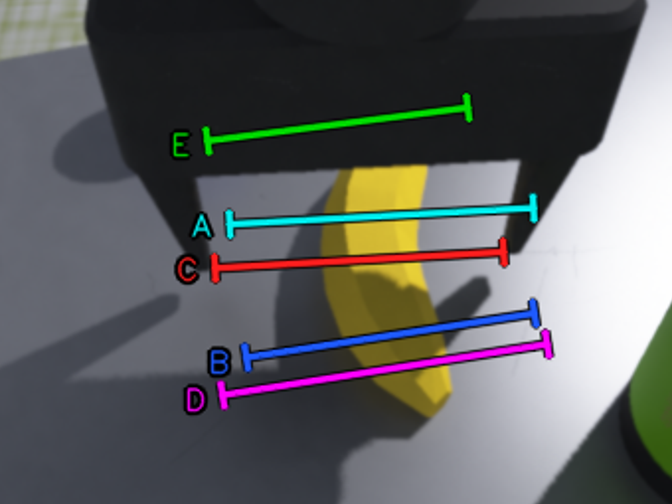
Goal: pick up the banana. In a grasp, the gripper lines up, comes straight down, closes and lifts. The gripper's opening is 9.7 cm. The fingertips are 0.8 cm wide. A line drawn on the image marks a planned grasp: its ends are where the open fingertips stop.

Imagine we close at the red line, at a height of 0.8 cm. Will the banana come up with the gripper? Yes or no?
Yes
